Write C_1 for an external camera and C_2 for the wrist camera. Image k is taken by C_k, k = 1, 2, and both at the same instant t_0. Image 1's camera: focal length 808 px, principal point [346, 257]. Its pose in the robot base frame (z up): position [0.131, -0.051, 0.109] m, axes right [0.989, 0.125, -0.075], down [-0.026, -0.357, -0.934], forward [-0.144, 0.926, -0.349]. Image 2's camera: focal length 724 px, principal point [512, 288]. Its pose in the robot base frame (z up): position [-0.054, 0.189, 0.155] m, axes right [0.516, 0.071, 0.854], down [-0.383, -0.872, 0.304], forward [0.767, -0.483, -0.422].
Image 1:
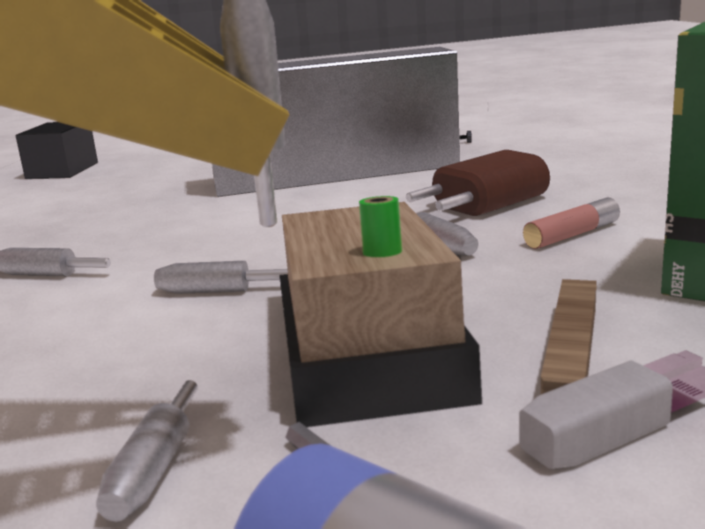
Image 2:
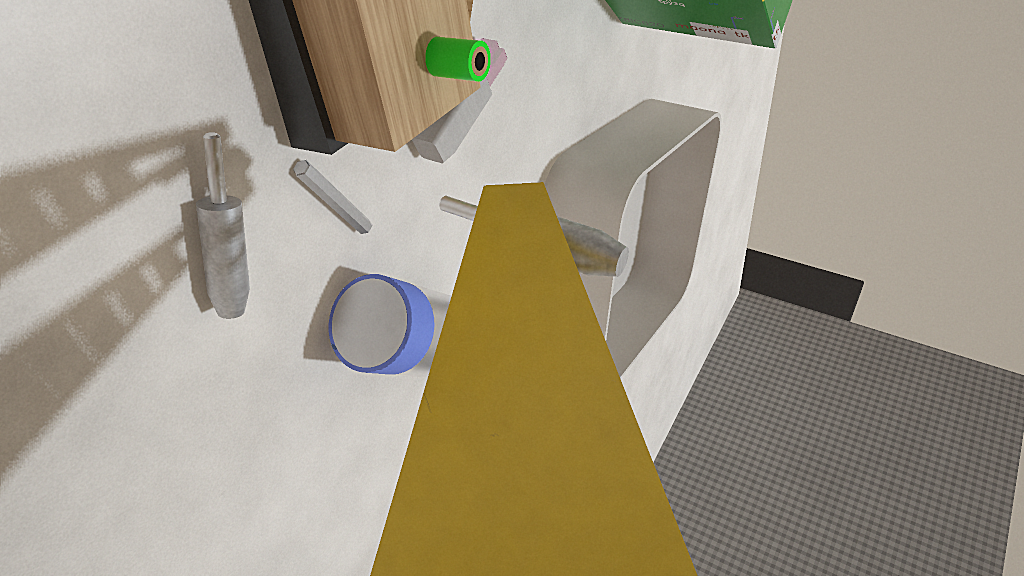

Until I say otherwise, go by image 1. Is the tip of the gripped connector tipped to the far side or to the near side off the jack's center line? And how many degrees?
far side, 6 degrees
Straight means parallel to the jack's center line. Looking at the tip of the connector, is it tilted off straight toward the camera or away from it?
Away
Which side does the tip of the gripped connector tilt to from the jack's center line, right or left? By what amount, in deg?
left, 1 degree
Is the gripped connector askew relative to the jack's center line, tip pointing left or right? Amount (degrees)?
left, 1 degree
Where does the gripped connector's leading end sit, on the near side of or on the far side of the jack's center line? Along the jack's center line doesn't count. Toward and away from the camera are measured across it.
near side
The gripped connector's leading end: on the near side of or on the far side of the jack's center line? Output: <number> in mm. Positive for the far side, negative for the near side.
-27.8
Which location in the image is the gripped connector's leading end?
[268, 225]
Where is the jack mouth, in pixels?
[378, 200]
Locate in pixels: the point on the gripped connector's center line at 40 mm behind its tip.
[248, 41]
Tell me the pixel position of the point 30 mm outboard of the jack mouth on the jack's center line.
[369, 81]
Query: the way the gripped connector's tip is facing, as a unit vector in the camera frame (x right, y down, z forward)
[0.07, 0.93, 0.37]
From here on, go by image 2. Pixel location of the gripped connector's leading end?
[442, 202]
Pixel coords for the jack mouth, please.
[479, 61]
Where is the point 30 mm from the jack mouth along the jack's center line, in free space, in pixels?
[581, 72]
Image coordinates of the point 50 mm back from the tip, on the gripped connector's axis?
[620, 261]
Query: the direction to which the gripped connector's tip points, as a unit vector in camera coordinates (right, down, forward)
[-0.86, -0.32, 0.40]
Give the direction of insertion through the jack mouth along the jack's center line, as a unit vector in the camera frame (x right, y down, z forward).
[-0.85, -0.24, 0.48]
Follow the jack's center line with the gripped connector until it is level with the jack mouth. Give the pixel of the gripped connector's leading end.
[435, 200]
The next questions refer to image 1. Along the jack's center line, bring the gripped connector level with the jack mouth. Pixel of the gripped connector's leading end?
[269, 235]
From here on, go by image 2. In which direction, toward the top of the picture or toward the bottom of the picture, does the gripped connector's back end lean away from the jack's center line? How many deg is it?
down, 5 degrees
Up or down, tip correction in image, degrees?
Down 5°
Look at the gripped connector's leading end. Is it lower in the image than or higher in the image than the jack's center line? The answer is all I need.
lower
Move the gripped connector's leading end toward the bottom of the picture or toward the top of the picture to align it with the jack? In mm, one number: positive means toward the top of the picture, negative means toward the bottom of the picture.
37.0
